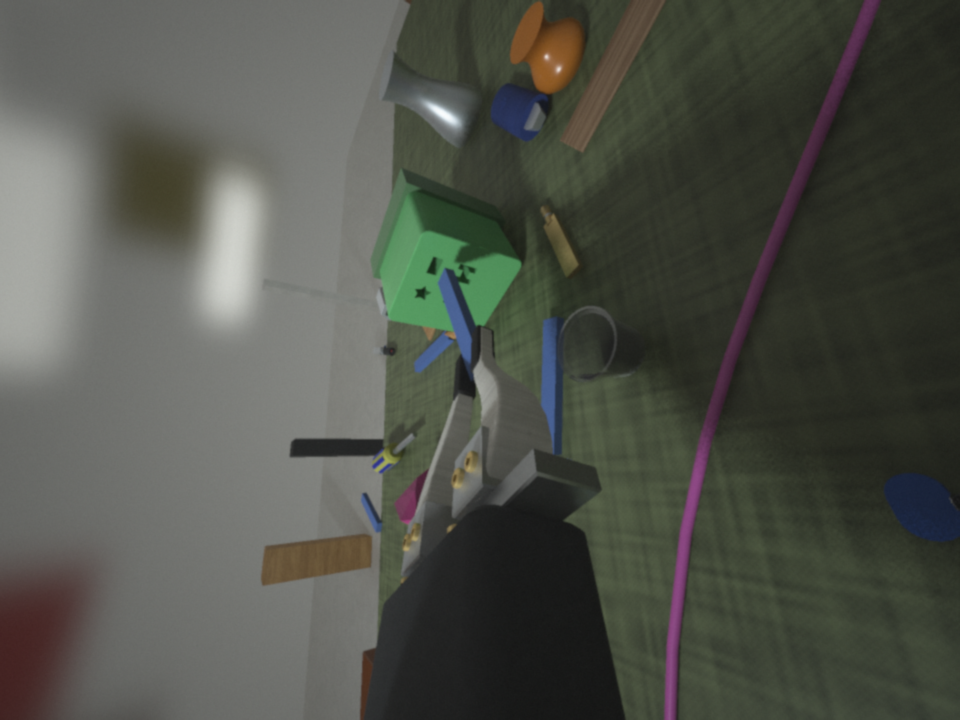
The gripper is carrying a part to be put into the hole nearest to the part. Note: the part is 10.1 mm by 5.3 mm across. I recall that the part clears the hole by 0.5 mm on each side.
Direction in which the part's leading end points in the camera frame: [-0.28, -0.73, 0.62]
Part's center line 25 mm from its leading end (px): [456, 306]
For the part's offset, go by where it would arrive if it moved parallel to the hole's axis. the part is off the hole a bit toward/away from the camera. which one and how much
toward, 1.5 mm
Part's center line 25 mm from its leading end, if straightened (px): [456, 306]
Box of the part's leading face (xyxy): [437, 267, 453, 284]
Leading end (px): [445, 276]
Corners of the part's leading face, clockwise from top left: [444, 267], [453, 269], [446, 284], [437, 282]
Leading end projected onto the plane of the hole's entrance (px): [440, 262]
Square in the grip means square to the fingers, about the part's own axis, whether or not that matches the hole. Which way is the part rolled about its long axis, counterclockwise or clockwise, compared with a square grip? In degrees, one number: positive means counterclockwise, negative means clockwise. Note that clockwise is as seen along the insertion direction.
0
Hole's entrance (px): [434, 266]
